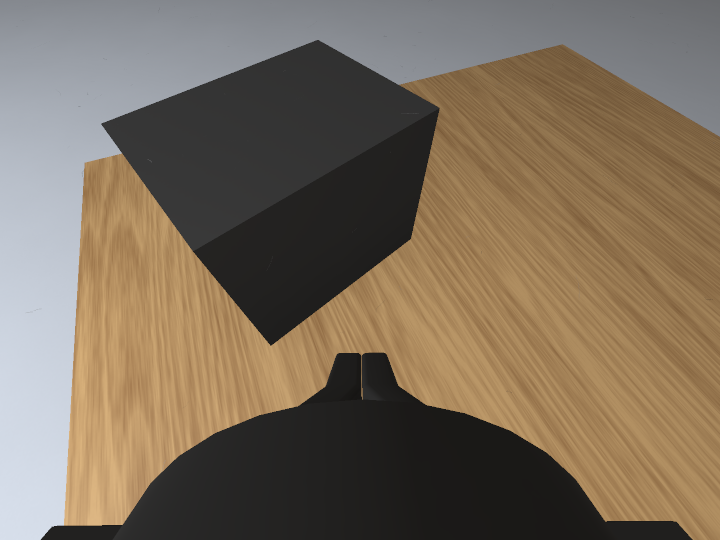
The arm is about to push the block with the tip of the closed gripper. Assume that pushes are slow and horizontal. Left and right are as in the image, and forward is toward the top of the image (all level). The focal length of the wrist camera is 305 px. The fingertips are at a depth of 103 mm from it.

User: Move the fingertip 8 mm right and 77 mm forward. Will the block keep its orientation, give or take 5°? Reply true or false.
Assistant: false
